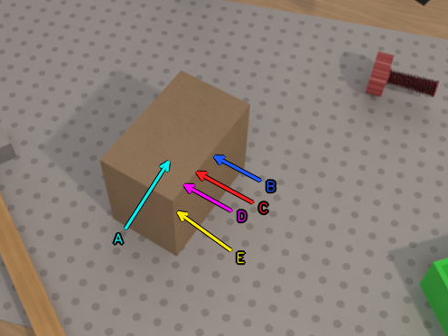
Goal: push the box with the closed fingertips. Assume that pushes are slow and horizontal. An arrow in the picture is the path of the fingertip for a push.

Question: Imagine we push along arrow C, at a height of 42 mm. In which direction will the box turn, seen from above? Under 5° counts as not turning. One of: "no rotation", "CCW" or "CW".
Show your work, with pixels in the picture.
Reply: The push goes from (252, 202) to (197, 172).
In the picture, it goes mostly left.
The center of mass is at (178, 163).
The push's line passes through the center of mass.
Pushing left, through the center of mass, slides it with almost no turn.
Answer: no rotation
